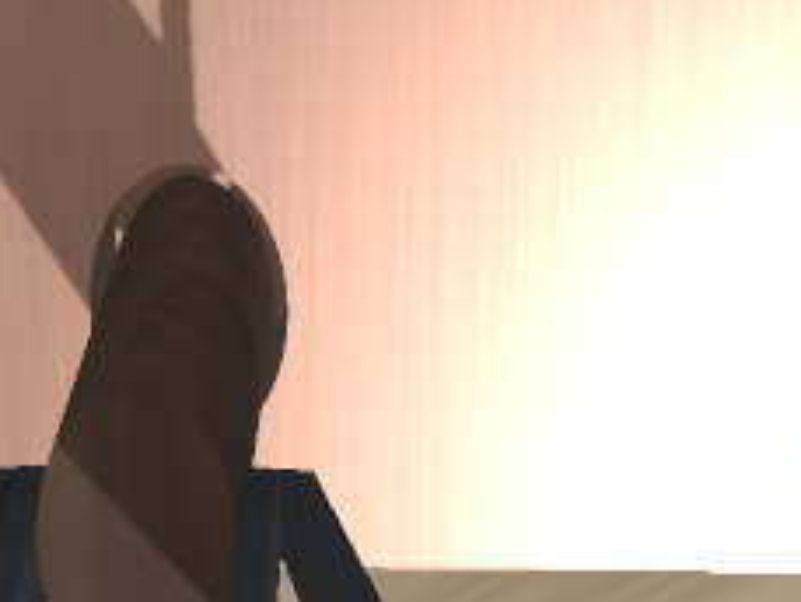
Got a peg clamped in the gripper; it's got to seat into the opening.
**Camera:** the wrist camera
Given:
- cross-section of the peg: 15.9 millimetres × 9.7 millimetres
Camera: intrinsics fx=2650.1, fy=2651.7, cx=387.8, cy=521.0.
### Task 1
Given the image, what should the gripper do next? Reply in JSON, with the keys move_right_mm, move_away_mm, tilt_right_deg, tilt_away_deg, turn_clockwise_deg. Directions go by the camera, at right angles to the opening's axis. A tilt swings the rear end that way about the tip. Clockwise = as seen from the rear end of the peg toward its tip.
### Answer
{"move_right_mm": -0.2, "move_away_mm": 0.6, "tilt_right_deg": 0, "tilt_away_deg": 0, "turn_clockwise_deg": 0}
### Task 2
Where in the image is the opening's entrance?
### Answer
(188, 309)
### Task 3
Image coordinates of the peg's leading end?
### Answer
(194, 302)
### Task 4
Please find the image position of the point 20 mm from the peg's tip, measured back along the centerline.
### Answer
(164, 430)
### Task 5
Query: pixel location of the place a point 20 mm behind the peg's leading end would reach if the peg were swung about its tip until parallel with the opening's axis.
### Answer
(163, 430)
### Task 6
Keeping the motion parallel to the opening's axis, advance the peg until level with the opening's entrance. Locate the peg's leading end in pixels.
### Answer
(194, 301)
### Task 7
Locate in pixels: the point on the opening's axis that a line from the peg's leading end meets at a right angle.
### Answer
(188, 310)
